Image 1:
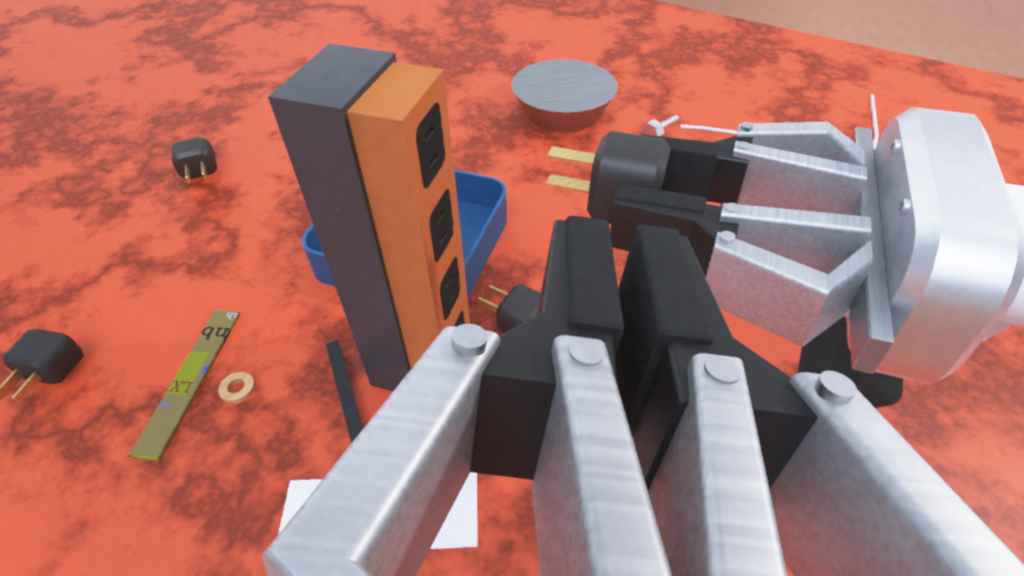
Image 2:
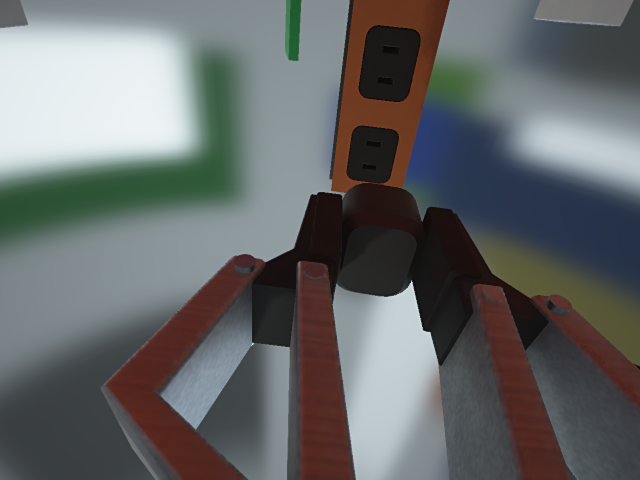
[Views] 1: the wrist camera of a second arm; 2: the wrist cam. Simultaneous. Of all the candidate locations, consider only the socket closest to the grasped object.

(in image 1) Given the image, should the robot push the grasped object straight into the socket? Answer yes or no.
Yes. It's lined up and straight, so guide it straight in.
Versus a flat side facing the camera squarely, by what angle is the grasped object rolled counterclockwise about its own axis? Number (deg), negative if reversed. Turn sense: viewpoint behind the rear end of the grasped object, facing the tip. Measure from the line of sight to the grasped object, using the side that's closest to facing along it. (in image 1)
35
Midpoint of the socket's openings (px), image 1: [431, 146]
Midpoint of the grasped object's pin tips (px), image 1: [548, 166]
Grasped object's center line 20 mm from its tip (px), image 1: [599, 175]
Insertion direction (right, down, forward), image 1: [-0.95, -0.21, 0.21]
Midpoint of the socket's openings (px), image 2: [371, 155]
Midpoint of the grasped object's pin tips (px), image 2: [372, 198]
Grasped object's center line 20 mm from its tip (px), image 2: [374, 223]
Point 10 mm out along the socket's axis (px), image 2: [372, 162]
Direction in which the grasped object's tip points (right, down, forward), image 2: [0.11, -0.55, 0.83]
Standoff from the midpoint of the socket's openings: 49.1 mm
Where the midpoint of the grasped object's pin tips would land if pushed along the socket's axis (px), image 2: [371, 156]
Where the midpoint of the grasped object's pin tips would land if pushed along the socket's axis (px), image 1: [431, 145]
